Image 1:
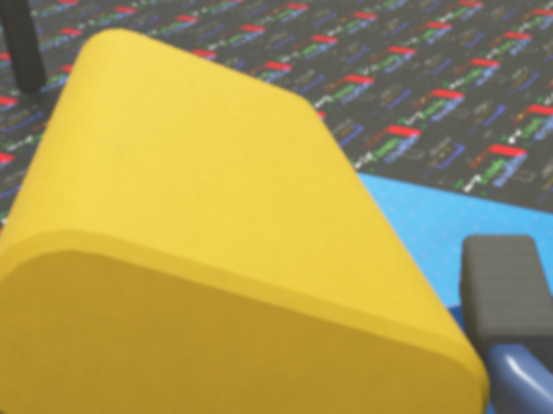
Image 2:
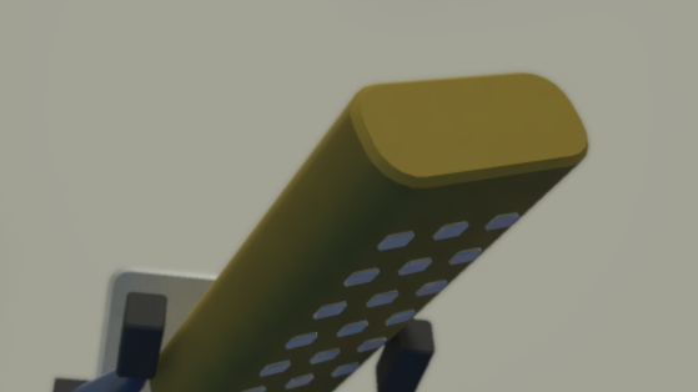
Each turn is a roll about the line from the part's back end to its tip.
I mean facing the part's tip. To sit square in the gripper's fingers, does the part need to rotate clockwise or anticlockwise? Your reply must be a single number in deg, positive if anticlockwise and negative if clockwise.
-24
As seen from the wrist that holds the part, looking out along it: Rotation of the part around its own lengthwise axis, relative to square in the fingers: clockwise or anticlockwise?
Clockwise
